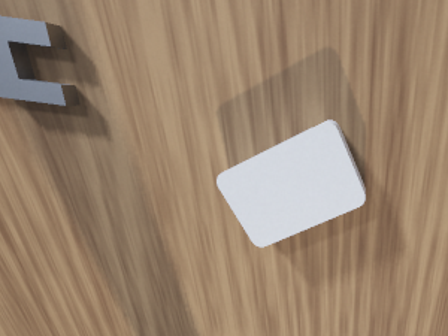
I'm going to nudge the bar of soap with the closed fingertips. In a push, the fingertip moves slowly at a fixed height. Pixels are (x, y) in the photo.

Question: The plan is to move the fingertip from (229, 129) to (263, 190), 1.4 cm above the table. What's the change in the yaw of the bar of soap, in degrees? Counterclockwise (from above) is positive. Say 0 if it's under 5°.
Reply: 23
